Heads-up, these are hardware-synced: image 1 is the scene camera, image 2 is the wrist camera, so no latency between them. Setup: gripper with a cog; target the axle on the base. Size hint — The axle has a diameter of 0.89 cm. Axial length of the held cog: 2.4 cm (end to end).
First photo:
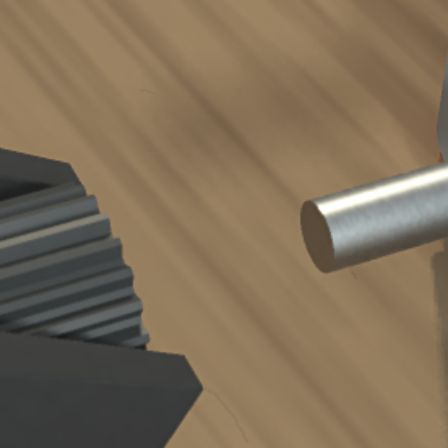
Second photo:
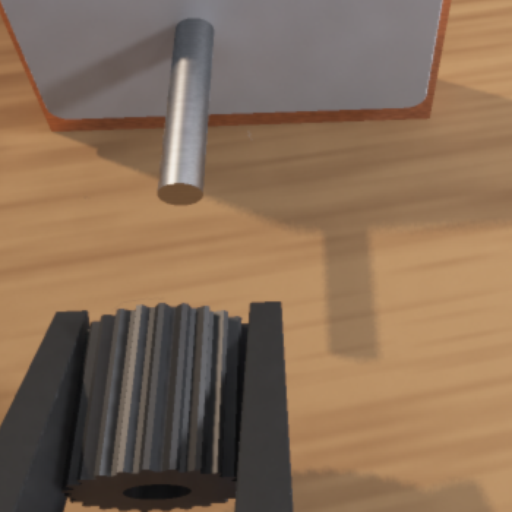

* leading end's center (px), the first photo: (104, 303)
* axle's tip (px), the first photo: (317, 237)
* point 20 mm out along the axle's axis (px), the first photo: (160, 283)
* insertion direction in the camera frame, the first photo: [0.88, -0.23, 0.41]
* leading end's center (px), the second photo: (170, 335)
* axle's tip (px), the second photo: (180, 194)
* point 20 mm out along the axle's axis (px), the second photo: (171, 294)
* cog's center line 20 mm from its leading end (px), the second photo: (159, 466)
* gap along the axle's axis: 27.1 mm
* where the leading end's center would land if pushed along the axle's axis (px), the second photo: (183, 194)
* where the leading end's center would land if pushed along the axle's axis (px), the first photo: (319, 240)
